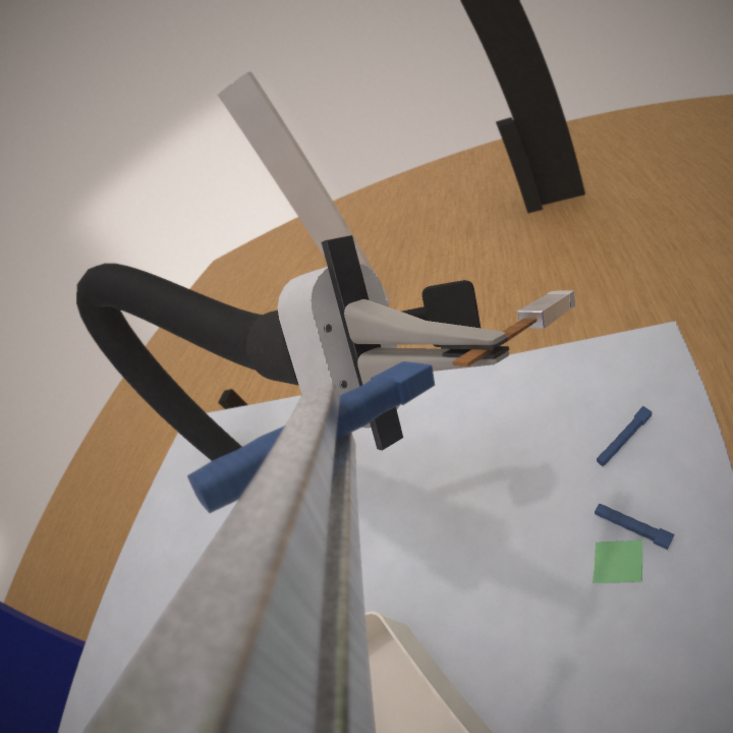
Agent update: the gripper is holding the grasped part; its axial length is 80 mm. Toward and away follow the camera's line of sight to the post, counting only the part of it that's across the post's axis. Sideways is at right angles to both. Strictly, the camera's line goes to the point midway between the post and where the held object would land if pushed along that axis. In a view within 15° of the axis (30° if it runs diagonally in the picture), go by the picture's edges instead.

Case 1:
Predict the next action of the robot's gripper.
Move the grasped part 4.9 mm toward the bottom of the picture and 4.3 mm to the far side. Then guide it straight on.

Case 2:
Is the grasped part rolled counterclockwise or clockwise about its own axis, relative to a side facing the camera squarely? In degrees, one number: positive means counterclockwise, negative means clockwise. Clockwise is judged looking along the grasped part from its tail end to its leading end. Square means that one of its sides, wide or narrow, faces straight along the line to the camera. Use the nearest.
-28

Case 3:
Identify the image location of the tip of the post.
(460, 364)

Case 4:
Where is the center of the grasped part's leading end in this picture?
(418, 373)

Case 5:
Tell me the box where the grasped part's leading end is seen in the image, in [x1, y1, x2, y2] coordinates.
[402, 360, 435, 385]

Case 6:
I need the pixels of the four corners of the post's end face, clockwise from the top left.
(452, 361), (467, 362), (468, 367), (452, 365)

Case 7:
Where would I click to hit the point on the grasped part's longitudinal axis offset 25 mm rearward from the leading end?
(365, 402)

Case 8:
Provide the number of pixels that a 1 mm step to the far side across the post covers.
1.9

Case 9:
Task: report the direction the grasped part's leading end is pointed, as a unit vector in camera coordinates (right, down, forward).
[0.71, -0.36, 0.61]

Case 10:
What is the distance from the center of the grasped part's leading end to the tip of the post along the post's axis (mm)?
25.7

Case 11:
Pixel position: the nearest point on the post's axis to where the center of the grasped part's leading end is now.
(418, 389)

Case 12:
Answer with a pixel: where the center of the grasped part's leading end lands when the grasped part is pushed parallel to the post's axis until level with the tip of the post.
(460, 349)
